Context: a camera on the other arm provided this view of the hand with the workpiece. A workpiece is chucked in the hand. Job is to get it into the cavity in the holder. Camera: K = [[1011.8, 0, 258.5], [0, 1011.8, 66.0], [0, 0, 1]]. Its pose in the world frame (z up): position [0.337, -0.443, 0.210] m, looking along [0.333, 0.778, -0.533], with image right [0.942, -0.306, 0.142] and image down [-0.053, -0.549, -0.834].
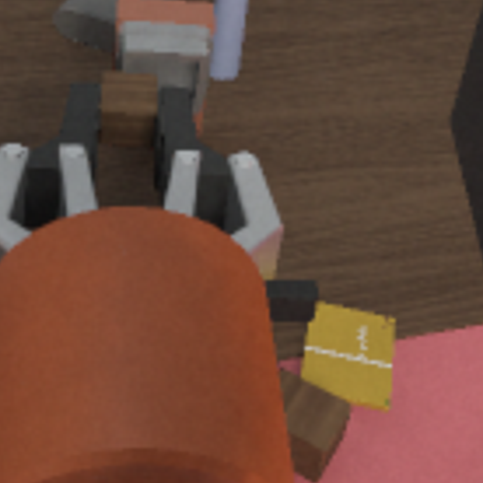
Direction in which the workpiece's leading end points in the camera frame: [-0.08, -0.55, 0.83]
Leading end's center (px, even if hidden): (129, 89)
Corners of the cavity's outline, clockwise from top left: (132, 57), (199, 61), (193, 106), (128, 102)
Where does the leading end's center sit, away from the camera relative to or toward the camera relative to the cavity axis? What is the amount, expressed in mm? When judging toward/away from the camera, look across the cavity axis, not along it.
Toward, 0.6 mm
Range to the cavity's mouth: 31.2 cm
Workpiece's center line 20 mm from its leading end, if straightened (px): (128, 128)
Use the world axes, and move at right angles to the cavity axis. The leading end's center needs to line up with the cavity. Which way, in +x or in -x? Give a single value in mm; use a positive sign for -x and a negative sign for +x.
-10.1
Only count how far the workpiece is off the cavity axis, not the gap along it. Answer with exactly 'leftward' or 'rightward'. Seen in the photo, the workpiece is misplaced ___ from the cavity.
leftward
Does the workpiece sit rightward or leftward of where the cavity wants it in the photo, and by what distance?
Leftward, 10.3 mm
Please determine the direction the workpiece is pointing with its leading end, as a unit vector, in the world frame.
[0.23, 0.97, 0.00]
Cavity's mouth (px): (163, 82)
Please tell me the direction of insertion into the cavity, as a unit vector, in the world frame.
[0.22, 0.98, 0.00]
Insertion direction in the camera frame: [-0.10, -0.55, 0.83]
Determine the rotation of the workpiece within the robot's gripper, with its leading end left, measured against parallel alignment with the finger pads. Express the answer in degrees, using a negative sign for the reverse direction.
-2
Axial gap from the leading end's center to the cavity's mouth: 4.2 mm
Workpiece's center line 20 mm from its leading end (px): (127, 128)
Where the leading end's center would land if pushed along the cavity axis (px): (129, 81)
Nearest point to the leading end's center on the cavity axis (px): (163, 90)
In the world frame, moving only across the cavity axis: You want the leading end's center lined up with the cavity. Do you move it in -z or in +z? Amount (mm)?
+z, 0.4 mm
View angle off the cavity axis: 34 deg
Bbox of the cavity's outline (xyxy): [128, 57, 199, 106]
